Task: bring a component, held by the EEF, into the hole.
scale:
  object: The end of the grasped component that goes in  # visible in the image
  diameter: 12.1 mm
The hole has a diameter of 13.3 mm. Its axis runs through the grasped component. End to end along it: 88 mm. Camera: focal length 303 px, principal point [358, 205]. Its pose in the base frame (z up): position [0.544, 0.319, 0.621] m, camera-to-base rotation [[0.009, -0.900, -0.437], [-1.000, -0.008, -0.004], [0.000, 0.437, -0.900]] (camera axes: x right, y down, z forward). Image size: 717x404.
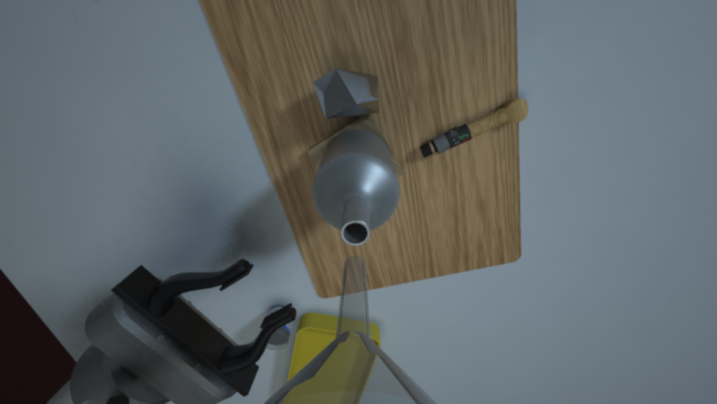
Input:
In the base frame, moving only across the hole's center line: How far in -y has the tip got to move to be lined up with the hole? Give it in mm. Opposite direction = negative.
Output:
0.0
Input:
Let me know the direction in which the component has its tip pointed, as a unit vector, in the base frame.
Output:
[0.00, 0.00, -1.00]
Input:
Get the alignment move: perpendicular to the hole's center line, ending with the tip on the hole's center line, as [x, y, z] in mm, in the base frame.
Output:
[0.0, 0.0, 0.0]
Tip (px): [354, 264]
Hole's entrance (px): [355, 233]
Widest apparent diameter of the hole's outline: 24 px
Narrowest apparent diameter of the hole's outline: 21 px
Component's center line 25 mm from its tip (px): [354, 303]
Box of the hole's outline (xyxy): [343, 222, 367, 243]
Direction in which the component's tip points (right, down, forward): [0.00, -0.44, 0.90]
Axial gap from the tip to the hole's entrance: 27.6 mm
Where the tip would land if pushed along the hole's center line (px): [355, 233]
